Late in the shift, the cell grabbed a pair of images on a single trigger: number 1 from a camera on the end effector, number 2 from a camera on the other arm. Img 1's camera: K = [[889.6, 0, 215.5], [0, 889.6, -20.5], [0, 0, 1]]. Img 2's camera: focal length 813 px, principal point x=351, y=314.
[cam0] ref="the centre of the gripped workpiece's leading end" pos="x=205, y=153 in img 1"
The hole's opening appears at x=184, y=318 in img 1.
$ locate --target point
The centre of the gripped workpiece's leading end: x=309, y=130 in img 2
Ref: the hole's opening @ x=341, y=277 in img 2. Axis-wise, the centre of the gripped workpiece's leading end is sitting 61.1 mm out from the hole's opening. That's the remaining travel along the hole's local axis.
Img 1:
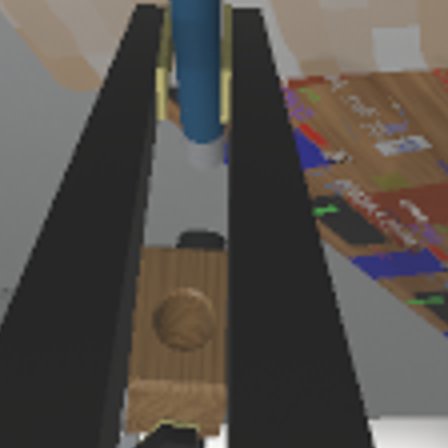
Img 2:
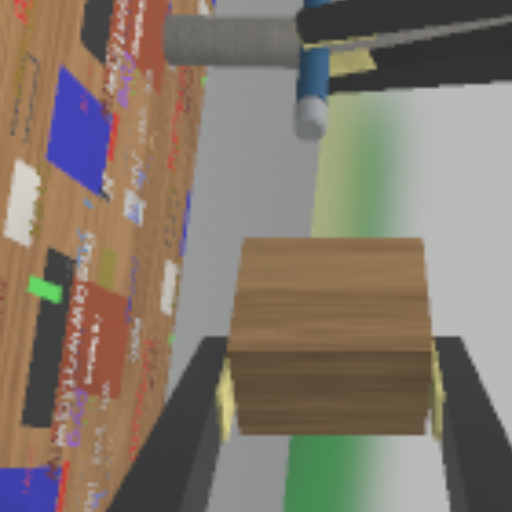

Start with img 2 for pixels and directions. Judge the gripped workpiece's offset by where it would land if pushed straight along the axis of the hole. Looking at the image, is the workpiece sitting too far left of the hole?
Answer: Yes
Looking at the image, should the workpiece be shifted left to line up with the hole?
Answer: No
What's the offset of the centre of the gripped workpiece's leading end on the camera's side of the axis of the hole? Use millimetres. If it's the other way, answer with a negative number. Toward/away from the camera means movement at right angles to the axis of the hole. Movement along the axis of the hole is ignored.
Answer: -1
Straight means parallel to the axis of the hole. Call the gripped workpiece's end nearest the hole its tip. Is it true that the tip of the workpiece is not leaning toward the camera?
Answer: Yes
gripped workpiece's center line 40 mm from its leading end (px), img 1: x=197, y=29
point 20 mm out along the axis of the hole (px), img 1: x=189, y=283
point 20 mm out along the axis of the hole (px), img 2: x=342, y=222
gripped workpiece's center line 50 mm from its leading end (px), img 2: x=315, y=29
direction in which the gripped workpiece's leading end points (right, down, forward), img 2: [0.00, 0.78, -0.63]
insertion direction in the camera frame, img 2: [0.00, 0.70, -0.71]
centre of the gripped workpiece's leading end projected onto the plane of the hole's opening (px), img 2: x=299, y=278
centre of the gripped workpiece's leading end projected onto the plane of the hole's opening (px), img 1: x=187, y=284
